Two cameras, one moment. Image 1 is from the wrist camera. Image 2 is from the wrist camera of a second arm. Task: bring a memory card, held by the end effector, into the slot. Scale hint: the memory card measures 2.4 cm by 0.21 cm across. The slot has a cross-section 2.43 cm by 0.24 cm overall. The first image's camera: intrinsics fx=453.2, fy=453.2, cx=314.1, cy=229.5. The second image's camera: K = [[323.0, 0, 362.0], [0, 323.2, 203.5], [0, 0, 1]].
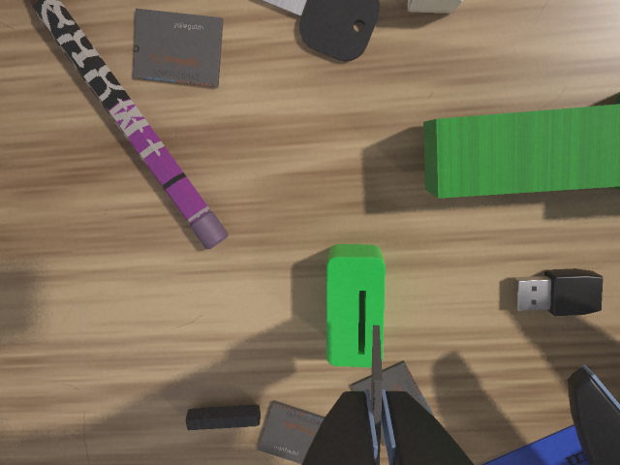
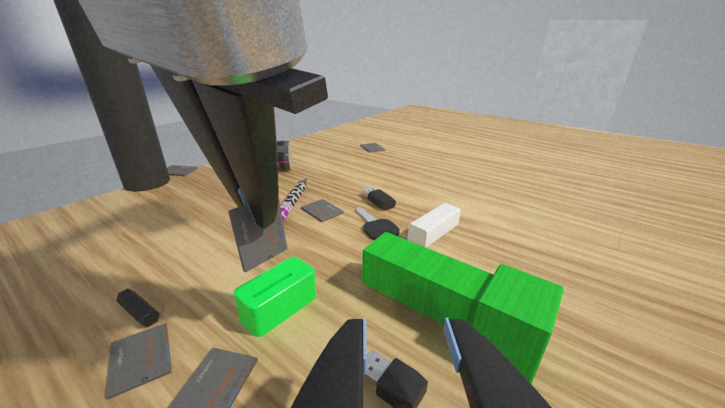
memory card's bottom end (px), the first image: (375, 360)
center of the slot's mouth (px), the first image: (362, 323)
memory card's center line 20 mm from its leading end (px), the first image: (376, 396)
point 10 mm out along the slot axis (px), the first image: (362, 334)
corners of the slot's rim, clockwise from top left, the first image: (359, 290), (366, 290), (364, 354), (358, 354)
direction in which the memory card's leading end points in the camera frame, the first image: [0.12, -0.22, 0.97]
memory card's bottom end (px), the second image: (266, 259)
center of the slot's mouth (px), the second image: (273, 284)
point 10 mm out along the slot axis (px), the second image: (271, 269)
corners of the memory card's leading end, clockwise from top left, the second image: (243, 271), (285, 248), (287, 249), (245, 273)
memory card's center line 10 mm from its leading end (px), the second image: (262, 242)
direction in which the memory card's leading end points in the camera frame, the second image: [0.04, 0.89, 0.45]
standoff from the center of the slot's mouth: 20 mm
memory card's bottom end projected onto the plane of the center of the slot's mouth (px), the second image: (271, 291)
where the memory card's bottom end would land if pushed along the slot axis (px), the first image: (371, 333)

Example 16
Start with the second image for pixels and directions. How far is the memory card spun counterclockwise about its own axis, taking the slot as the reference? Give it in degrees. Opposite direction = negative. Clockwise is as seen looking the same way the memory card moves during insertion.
0

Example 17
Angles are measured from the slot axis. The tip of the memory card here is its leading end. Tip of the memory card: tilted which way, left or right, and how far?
2° to the right

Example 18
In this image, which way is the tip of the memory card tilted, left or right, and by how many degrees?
Right, 2 degrees

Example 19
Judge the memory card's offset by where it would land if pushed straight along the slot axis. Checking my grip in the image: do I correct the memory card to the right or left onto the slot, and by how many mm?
Right, 1 mm

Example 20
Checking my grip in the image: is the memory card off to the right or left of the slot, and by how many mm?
Left, 1 mm

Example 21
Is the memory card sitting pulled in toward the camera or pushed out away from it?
Pulled in toward the camera, 5 mm.

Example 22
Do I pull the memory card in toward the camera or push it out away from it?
Push it out away from the camera, 5 mm.

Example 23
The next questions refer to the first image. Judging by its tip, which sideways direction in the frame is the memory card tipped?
Right

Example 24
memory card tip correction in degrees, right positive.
-3
